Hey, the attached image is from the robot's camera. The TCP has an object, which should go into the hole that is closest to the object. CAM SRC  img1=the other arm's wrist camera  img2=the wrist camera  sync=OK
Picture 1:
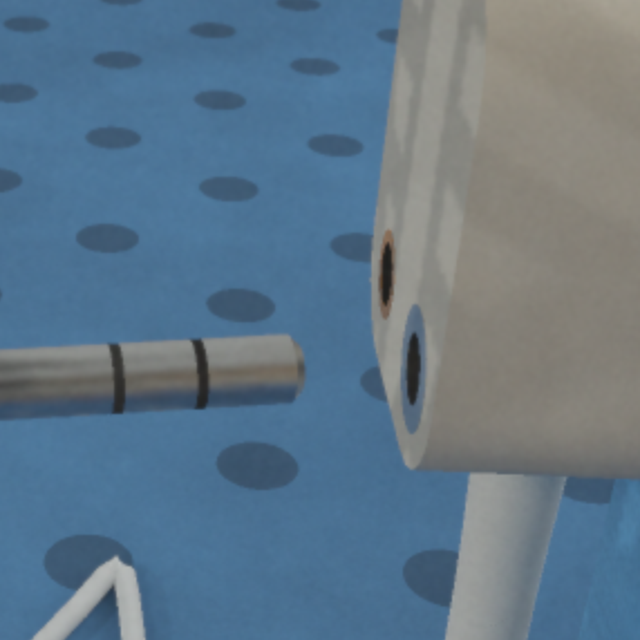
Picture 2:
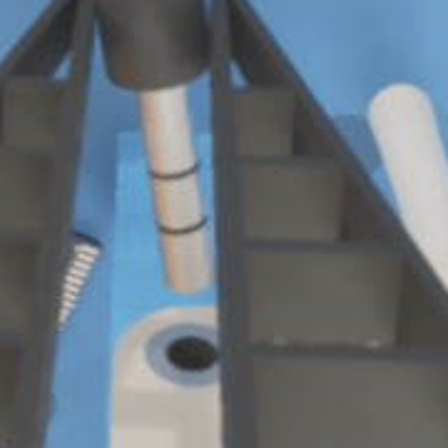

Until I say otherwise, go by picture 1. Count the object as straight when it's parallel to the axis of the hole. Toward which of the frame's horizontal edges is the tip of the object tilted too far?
Toward the top edge
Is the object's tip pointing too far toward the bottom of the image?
No
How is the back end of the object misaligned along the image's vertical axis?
Tilted down
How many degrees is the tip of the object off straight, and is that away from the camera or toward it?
8.2°, away from the camera
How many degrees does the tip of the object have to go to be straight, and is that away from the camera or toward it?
8.2°, toward the camera
